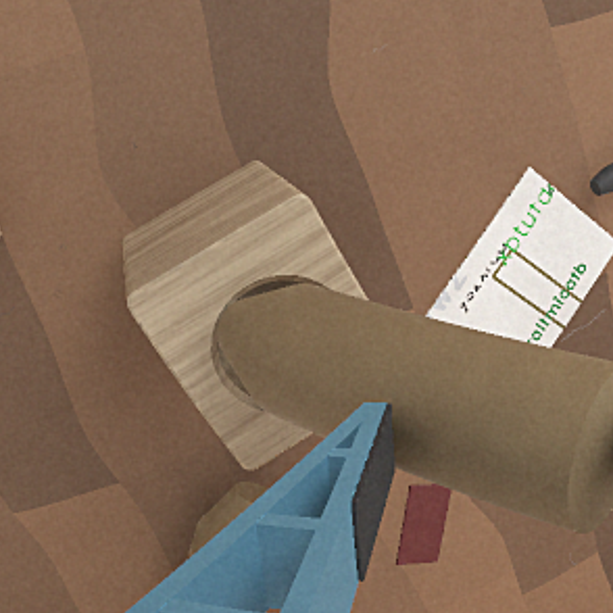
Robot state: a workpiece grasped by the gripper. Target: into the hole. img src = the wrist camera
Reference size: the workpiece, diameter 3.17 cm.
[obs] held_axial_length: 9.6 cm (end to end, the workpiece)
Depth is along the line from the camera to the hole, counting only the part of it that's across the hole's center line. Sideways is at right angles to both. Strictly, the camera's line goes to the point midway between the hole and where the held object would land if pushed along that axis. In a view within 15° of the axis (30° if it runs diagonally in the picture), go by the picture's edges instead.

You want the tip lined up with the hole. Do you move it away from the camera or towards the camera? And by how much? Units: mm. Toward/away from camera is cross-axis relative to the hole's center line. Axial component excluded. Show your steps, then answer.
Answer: Tip at x=242, y=329, hole at x=284, y=345
Gap along the axis ≈ 4.1 mm
Pushed straight in, it lands at x=239, y=323
Its miss has a component of 40.9 px towards the camera
Scale that way ≈ 3.71 px/mm
Offset = 40.9 / 3.71 = 11.0 mm
Answer: Away, 11.0 mm

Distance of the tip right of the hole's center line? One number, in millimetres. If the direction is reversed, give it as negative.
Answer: -7.2

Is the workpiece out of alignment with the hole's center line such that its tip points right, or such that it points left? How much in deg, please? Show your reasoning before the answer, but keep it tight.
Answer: Tip at x=242, y=329
50 mm back along its center line: x=403, y=389
If it were straight, that would be at x=288, y=416
The difference has a component of 113.9 px right
At about 5.05 px/mm, that's 113.9 / 5.05 = 22.6 mm
Its rear end leans asin(22.6 / 50) = 27° that way, so its tip points left
Answer: Left, 27°

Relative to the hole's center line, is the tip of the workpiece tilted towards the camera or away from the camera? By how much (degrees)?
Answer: Towards, 15°

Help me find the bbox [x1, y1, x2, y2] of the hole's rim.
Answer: [219, 282, 347, 405]

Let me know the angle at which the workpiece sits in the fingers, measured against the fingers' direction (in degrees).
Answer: 59°
